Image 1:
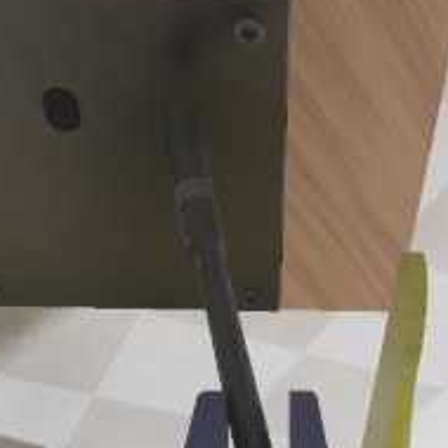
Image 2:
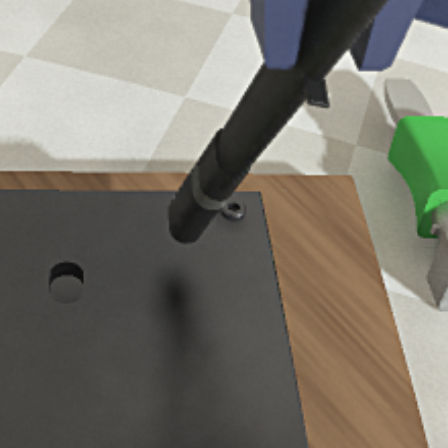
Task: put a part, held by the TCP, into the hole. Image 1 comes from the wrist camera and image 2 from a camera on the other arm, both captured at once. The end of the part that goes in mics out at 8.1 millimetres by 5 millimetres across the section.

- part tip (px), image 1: (177,121)
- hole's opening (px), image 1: (61,110)
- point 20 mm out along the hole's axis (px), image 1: (46,217)
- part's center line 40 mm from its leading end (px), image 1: (241,396)
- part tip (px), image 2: (183,221)
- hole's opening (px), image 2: (66,282)
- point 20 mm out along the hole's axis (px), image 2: (65,184)
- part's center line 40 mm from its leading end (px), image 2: (297,59)
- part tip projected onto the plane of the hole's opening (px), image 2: (179,255)
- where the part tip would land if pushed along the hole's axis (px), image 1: (180,82)
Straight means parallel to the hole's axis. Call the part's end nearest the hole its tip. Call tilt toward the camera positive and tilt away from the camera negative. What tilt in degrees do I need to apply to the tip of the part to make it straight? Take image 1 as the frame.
-12.9°
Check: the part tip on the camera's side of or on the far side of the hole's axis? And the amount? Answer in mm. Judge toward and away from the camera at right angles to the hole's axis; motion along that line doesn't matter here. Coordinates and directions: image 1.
camera's side, 9.1 mm
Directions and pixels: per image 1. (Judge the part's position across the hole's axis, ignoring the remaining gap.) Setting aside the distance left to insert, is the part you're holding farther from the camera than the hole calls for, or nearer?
Nearer
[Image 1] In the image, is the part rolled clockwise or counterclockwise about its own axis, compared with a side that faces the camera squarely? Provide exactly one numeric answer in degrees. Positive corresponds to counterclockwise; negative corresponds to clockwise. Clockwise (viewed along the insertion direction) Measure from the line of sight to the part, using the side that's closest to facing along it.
-2.6
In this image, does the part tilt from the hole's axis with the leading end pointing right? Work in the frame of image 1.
no
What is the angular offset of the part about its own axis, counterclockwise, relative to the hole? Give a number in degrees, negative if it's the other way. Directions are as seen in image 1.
1.6
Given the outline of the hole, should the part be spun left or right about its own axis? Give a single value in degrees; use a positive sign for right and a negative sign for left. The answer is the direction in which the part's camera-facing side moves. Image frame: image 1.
1.6
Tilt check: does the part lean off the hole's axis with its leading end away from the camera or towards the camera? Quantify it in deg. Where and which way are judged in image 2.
away, 14.8°
